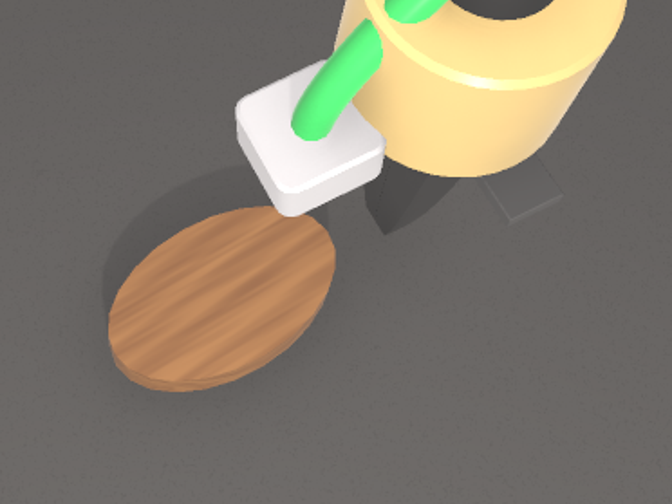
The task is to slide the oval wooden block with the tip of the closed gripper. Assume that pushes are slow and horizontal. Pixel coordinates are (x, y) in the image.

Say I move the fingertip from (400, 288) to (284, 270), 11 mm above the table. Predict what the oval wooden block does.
It slides, and turns counterclockwise by about 15° (seen from above).
